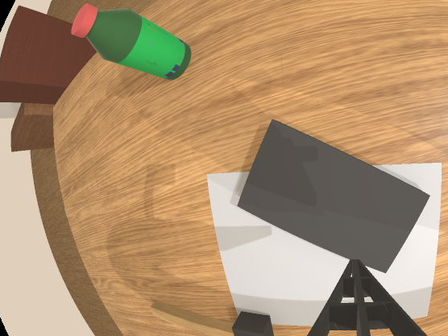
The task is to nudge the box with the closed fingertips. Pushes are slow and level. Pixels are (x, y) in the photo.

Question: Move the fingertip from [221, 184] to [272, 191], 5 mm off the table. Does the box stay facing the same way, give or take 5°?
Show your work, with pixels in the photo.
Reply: In the photo, it goes mostly right.
The center of mass is at [332, 199].
The push's line passes through the center of mass.
Pushing right, through the center of mass, slides it with almost no turn.
Answer: Yes
